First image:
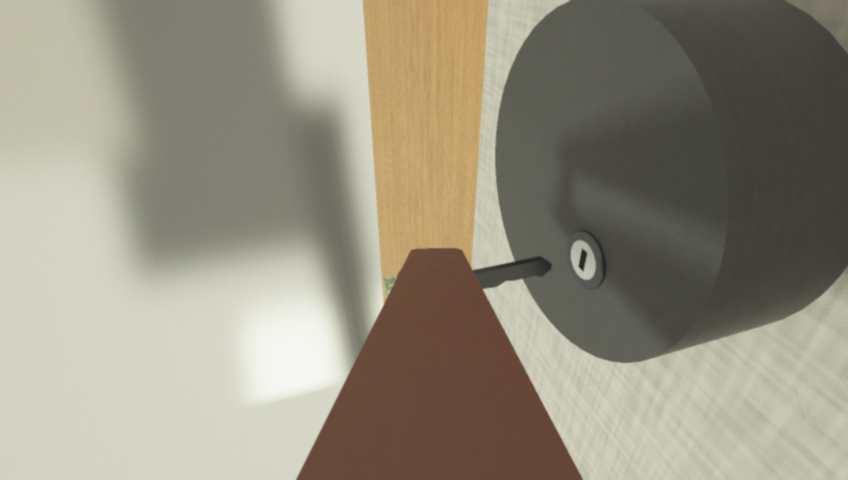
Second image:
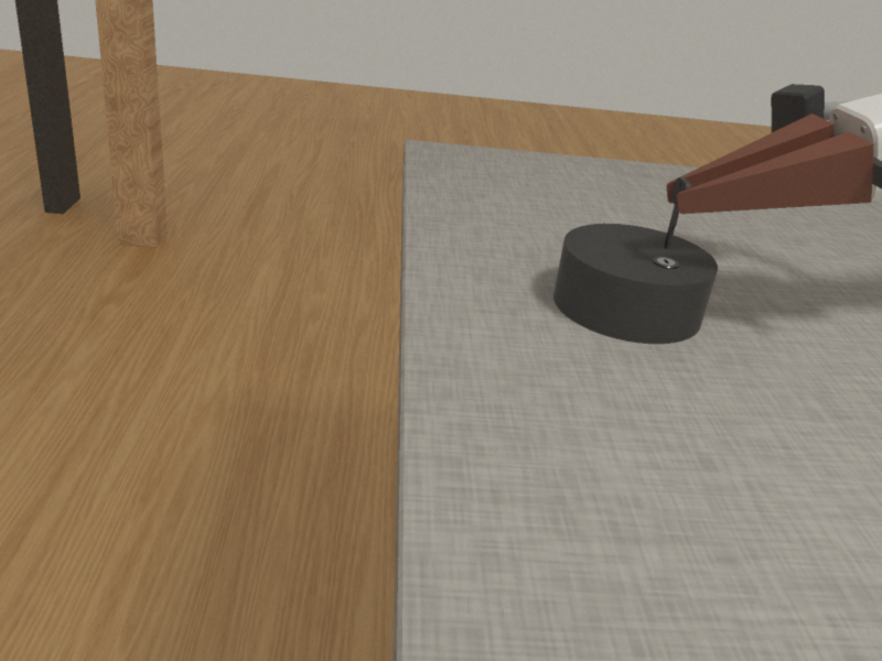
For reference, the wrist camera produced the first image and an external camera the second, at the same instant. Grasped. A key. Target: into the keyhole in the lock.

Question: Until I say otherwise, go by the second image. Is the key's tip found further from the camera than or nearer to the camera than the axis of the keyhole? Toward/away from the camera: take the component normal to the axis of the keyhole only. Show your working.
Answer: The second image: leading end at (666, 248), keyhole at (666, 261)
The first image: leading end at (549, 264), keyhole at (582, 260)
Let g be the gap along the axis, d the offset away from the second image's camera, and s the offset to the right in the second image
s ≈ -2.0 mm
In the second image it looks 8.7 mm out along the axis: 0.93 g + 0.35 d = 8.7
In the first image it looks 10.1 mm out along the axis: 0.84 g - 0.49 d - 0.25 s = 10.1
Solving: g = 10.2 mm, d = -2.2 mm
=> nearer
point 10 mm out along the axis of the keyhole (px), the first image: (555, 265)
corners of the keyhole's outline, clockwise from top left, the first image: (582, 247), (587, 252), (583, 272), (578, 266)
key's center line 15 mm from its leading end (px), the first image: (506, 273)
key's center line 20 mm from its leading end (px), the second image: (673, 221)
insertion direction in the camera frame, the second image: [-0.11, 0.87, 0.48]
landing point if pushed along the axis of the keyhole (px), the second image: (663, 262)
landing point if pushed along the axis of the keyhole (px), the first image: (577, 258)

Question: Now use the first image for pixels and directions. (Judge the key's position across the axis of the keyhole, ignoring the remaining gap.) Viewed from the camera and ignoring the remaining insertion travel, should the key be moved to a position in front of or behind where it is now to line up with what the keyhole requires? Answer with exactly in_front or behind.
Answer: in_front

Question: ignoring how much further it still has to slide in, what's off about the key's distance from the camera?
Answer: it's too far
